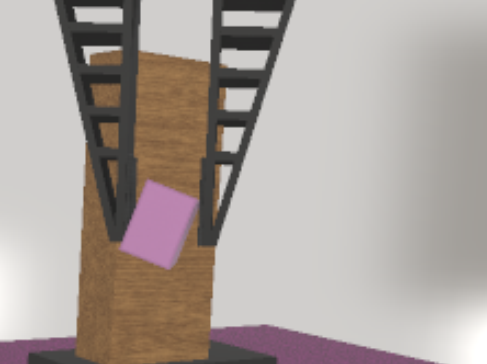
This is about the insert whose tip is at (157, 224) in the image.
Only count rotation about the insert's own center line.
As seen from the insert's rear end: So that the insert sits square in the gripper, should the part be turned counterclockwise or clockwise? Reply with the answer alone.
clockwise

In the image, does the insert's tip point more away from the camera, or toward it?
toward
